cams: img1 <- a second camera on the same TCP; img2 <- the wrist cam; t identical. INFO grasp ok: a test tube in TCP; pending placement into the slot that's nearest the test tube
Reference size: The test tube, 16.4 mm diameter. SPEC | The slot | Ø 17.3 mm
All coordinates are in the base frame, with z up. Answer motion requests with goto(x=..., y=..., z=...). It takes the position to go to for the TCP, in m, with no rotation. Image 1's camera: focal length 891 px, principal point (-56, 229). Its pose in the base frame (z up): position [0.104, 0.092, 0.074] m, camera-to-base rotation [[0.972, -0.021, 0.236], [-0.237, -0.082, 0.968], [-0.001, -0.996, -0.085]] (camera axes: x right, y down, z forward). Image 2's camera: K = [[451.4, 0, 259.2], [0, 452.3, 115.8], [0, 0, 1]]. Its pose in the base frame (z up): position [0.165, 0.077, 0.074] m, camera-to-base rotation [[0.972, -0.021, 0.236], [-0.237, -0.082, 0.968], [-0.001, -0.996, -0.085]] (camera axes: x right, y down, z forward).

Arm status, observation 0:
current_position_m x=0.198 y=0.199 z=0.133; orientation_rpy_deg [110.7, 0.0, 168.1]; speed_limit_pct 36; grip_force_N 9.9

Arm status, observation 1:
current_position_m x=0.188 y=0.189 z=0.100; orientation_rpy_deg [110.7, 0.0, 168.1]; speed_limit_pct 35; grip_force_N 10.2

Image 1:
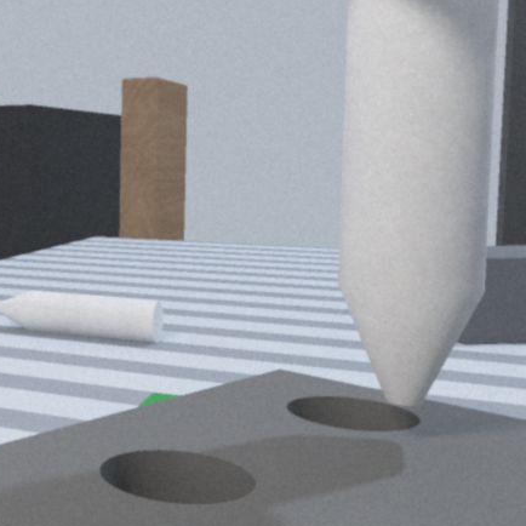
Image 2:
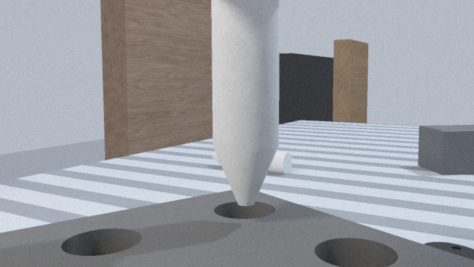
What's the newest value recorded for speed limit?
35%

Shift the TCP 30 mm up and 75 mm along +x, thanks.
goto(x=0.263, y=0.189, z=0.130)
